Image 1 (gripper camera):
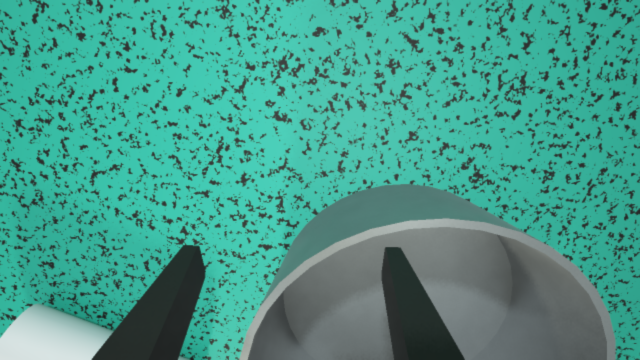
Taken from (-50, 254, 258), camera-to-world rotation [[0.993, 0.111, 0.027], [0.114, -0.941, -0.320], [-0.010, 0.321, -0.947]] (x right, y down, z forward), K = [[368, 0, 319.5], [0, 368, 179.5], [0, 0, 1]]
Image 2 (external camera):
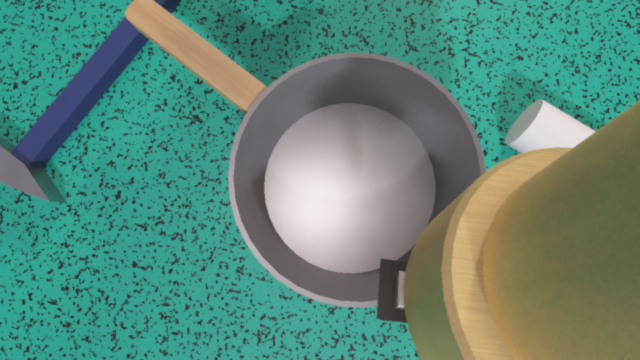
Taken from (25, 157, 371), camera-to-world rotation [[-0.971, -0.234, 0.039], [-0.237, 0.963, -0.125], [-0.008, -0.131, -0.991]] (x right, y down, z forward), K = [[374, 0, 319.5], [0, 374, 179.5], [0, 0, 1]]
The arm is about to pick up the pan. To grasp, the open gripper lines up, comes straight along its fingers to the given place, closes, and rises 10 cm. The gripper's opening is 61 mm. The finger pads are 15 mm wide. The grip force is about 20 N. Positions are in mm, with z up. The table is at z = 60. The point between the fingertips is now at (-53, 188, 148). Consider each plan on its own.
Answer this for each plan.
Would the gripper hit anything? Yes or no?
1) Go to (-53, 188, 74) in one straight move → Yes
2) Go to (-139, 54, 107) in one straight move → Yes
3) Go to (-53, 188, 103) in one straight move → Yes
